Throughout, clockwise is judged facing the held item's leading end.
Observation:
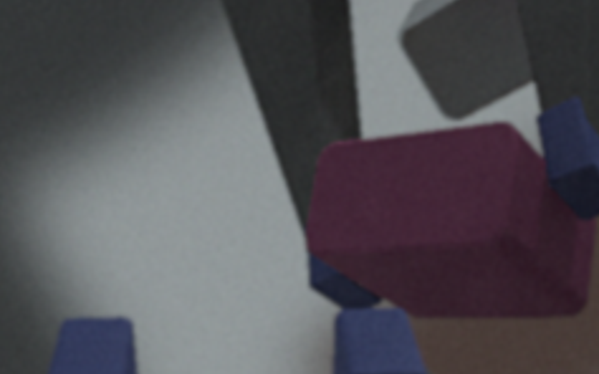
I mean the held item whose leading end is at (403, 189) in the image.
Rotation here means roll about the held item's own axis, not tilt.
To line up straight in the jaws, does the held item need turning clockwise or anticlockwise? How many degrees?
19° anticlockwise
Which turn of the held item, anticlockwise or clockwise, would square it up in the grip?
Anticlockwise
